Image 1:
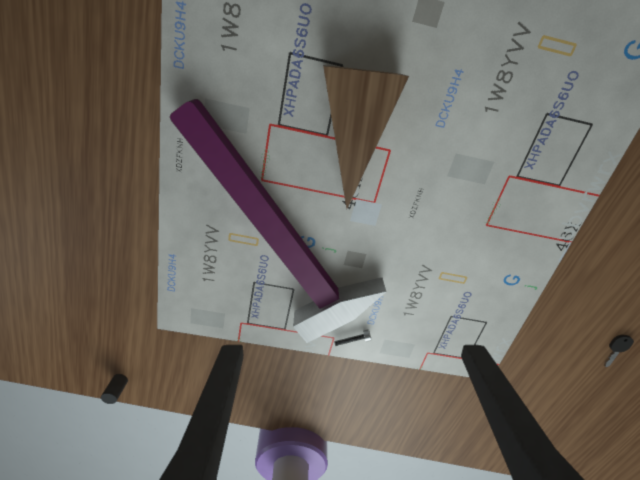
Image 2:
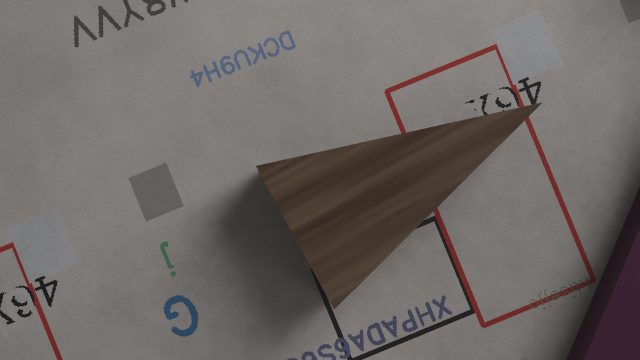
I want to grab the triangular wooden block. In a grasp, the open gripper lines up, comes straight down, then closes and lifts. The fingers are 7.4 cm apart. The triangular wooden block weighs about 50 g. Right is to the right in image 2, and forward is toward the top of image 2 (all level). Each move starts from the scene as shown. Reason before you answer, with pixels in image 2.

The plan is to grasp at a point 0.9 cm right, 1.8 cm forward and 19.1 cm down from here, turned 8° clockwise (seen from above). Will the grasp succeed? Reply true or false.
Open fingertips: [480, 22] and [568, 201]
Their height above the table: 0.9 cm
Way in: clear.
The fingers overlap it by 2.1 cm from their tips.
Width at the pads: 0.2 cm
Once gripped, the pads press on it about 15° from head-on.
Weight: about 50 g
Center of mass: [375, 192], 6.3 cm horizontally from the middle of where it's gripped
The pads can hold that.
Answer: true

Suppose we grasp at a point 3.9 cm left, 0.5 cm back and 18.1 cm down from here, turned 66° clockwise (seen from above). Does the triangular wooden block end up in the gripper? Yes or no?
Open fingertips: [343, 259] and [451, 85]
Their height above the table: 1.9 cm
Way in: a finger hits the triangular wooden block at [337, 258].
Answer: No
